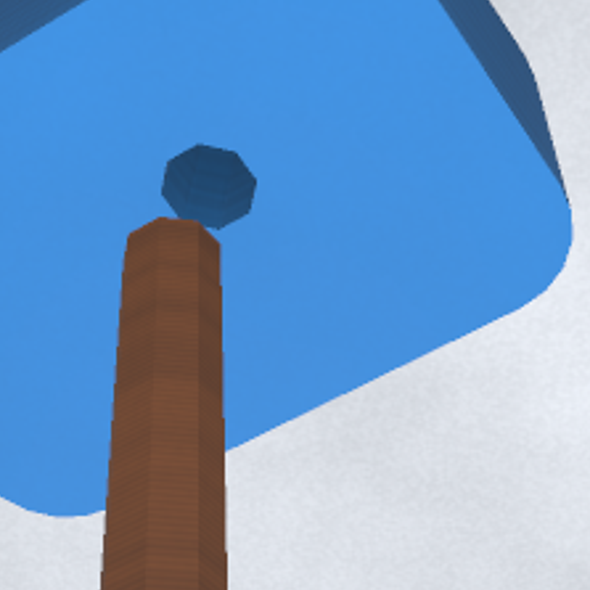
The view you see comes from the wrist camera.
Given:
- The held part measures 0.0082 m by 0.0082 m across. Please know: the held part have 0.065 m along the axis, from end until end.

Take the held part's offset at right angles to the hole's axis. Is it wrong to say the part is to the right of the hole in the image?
Yes
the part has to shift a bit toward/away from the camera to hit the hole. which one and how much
toward, 2.4 mm
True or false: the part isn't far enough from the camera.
False
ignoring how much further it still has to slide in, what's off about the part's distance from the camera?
it's too far
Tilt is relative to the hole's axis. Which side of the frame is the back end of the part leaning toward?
Right
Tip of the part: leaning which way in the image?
Left
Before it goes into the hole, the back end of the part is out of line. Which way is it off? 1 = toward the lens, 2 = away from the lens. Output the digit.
2
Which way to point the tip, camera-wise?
Away from the camera.
